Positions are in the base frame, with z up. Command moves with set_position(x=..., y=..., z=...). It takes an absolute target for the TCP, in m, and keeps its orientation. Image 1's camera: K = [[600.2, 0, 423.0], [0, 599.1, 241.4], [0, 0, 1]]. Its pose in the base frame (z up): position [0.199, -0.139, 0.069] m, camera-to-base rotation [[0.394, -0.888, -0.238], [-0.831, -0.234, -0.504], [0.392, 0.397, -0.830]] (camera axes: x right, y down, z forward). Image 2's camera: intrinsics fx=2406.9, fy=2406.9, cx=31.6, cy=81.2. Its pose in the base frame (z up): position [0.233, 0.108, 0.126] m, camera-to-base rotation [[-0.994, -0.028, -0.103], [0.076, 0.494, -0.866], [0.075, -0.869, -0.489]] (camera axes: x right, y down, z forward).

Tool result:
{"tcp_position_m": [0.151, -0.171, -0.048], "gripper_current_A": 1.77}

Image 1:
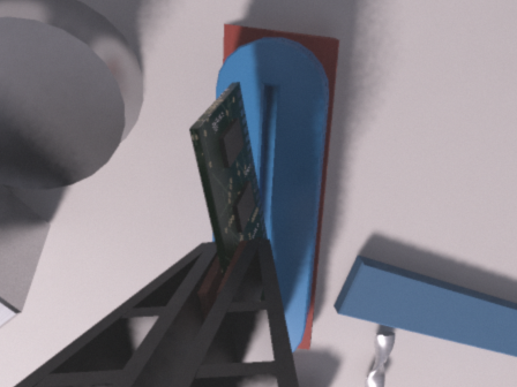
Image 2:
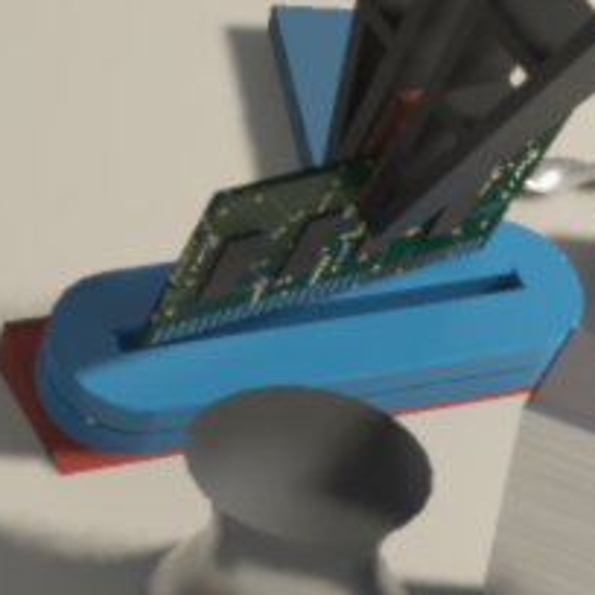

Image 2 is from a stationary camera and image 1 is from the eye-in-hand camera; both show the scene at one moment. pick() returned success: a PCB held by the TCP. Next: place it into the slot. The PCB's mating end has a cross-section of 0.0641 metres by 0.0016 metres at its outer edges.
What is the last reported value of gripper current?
1.77 A

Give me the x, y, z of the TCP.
[0.151, -0.171, -0.048]

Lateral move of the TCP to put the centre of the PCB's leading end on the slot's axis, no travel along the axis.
set_position(x=0.148, y=-0.172, z=-0.048)
